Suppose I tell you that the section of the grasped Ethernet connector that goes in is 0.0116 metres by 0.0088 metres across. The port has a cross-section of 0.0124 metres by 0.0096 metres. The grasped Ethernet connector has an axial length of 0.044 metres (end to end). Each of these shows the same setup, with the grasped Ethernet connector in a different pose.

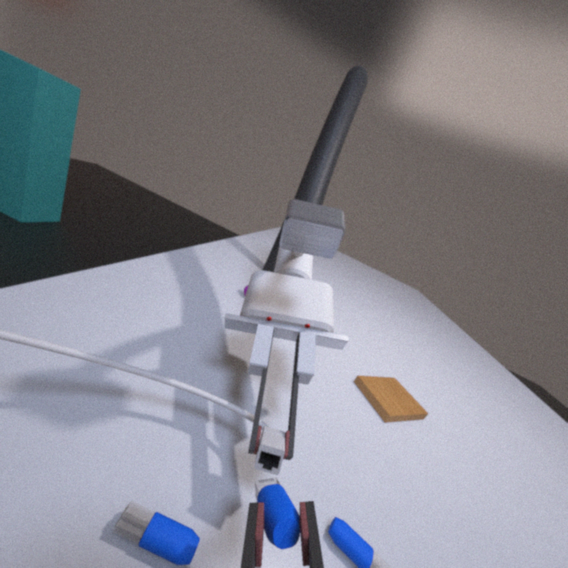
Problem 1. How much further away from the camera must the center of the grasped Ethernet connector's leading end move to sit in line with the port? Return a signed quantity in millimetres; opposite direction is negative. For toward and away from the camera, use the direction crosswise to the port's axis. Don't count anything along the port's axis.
-1.8
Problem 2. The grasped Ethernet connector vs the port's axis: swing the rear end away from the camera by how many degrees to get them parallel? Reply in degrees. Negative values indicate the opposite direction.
17
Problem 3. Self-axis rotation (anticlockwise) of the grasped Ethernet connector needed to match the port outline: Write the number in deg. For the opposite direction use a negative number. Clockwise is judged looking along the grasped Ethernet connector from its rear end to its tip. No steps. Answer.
-16
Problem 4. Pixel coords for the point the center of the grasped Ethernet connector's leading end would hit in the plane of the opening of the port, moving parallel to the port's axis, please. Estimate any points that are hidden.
[268, 462]
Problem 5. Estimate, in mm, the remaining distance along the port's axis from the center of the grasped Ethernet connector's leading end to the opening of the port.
19.6 mm

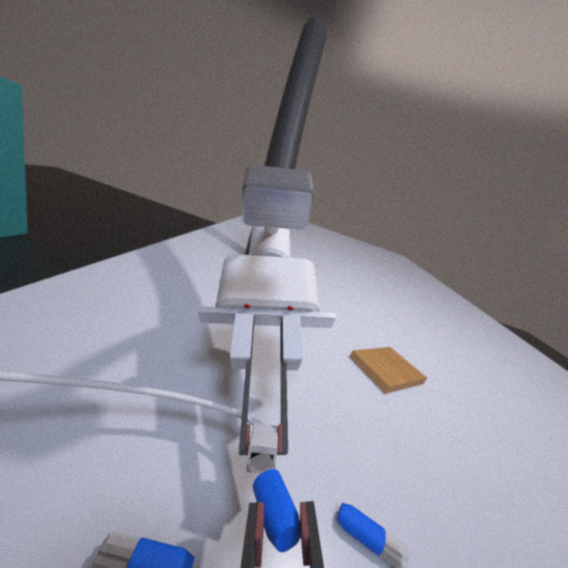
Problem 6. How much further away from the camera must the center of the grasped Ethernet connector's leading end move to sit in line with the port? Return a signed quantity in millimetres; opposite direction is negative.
1.5
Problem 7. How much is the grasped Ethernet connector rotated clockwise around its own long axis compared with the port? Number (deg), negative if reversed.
-22
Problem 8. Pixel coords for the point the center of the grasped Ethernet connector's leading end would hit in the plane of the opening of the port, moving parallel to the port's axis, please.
[259, 457]
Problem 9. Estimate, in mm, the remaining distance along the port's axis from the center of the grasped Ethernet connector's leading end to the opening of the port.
2.8 mm

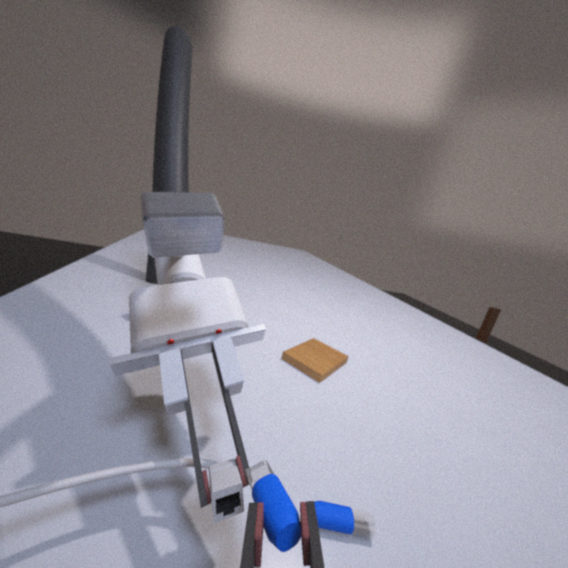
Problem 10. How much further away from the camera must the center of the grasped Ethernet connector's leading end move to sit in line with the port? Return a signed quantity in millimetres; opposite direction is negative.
8.4
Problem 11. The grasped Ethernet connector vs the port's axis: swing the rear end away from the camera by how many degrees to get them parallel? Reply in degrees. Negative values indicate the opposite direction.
1
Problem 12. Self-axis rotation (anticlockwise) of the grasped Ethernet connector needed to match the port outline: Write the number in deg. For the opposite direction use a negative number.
-9
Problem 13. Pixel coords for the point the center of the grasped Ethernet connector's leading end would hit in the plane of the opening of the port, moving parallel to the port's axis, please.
[257, 469]
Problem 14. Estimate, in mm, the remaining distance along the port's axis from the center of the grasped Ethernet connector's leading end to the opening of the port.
0.4 mm
